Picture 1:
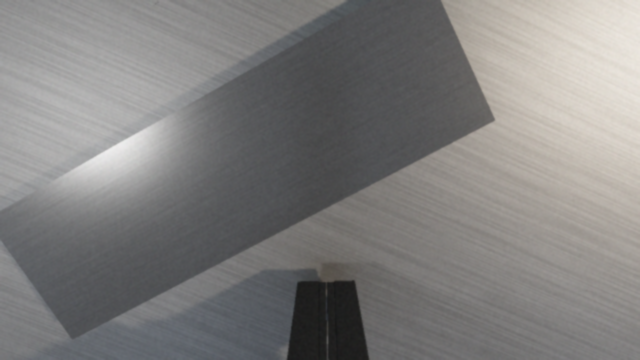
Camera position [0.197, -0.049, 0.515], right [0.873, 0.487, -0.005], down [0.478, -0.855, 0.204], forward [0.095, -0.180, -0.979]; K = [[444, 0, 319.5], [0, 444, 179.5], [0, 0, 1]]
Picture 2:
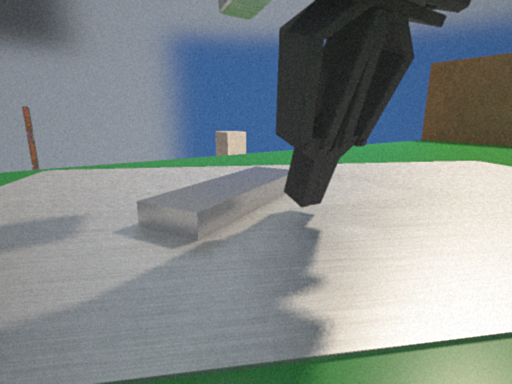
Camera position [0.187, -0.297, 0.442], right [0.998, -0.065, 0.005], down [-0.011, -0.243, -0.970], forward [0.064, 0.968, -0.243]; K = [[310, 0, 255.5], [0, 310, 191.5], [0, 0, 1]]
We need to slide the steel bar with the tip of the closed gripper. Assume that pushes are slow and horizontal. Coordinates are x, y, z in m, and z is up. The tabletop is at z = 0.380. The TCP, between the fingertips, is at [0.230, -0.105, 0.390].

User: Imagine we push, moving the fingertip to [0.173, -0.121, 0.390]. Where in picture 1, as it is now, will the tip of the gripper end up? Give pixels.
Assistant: [135, 262]

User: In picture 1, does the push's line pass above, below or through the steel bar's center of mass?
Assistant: Below it

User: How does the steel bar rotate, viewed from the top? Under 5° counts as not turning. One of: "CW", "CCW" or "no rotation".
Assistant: CW
